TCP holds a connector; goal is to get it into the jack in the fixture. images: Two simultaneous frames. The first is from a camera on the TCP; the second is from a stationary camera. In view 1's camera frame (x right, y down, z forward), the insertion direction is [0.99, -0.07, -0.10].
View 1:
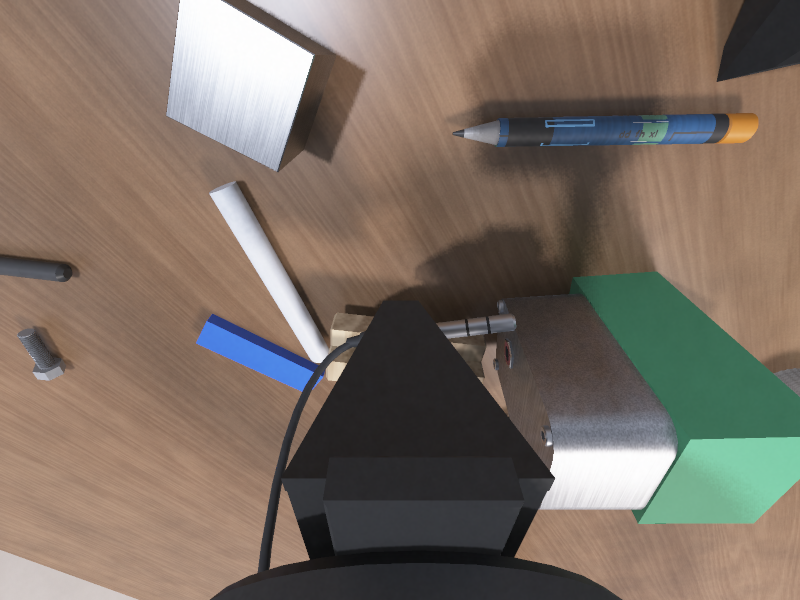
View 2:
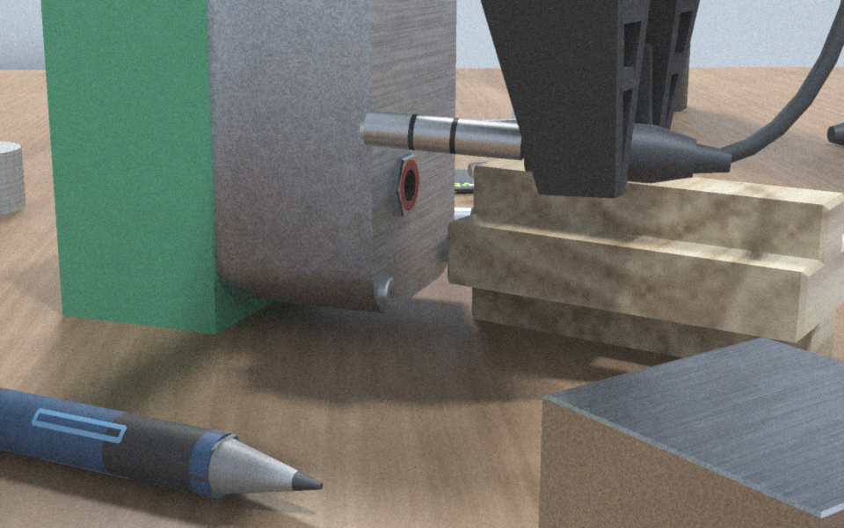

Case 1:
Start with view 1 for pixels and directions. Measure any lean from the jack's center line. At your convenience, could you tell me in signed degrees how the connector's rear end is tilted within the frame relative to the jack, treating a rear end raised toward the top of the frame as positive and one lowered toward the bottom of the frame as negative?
-3.6°
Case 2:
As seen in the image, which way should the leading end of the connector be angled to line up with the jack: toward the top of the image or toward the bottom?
bottom
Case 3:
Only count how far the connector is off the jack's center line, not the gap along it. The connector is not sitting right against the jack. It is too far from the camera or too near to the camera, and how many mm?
Too near to the camera, by 34 mm.
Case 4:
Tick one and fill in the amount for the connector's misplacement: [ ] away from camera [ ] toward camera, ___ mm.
Toward camera, 34 mm
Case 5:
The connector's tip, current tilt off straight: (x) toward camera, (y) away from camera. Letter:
x
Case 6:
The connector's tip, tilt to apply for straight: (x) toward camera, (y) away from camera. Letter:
y
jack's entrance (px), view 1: (507, 353)
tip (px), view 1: (515, 321)
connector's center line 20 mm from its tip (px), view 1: (459, 328)
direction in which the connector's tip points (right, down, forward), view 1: [0.96, -0.15, -0.22]
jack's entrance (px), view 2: (409, 185)
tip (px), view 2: (363, 127)
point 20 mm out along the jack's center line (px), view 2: (502, 192)
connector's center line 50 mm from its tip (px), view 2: (643, 153)
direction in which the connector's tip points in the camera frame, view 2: [-0.97, -0.11, 0.20]
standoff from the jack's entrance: 3 mm
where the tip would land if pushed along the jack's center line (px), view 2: (347, 126)
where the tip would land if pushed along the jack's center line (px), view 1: (523, 321)
